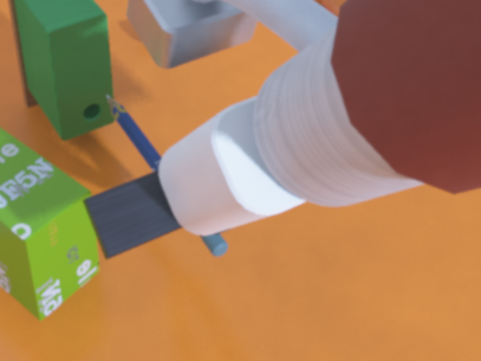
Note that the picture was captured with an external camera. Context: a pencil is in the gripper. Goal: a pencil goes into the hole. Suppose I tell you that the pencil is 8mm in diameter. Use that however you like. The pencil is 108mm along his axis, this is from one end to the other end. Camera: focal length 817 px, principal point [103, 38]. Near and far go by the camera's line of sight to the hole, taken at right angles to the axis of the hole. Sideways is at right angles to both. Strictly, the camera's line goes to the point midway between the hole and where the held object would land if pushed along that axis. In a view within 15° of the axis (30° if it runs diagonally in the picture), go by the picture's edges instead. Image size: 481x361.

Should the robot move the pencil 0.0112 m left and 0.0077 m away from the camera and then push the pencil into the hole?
Not yet. Swing the pencil's back end 5° towards the camera, pivoting on its leading end. Then make that move, and slide it straight in.
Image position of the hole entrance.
[92, 112]
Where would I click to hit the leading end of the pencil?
[106, 95]
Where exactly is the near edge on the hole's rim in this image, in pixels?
[88, 107]
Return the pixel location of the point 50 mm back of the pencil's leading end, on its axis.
[154, 160]
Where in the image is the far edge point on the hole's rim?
[96, 117]
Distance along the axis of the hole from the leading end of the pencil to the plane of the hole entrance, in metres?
0.0042 m
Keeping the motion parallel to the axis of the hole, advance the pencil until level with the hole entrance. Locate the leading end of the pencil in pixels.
[103, 91]
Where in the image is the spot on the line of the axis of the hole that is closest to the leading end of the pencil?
[95, 117]
